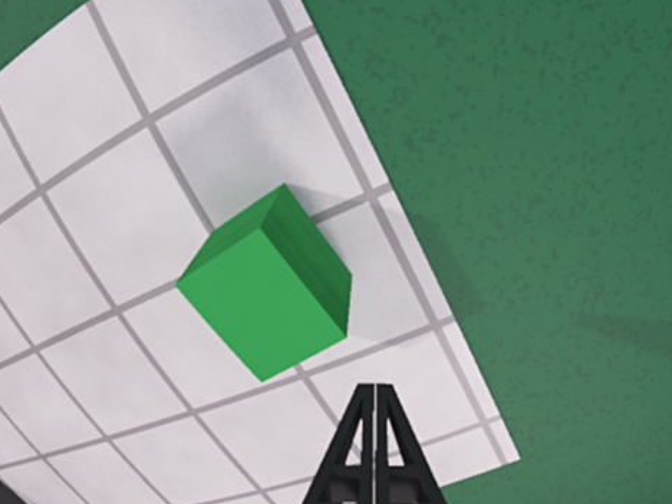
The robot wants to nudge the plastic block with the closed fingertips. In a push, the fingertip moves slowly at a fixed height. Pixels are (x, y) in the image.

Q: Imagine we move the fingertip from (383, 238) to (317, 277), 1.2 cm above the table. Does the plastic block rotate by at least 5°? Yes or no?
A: Yes
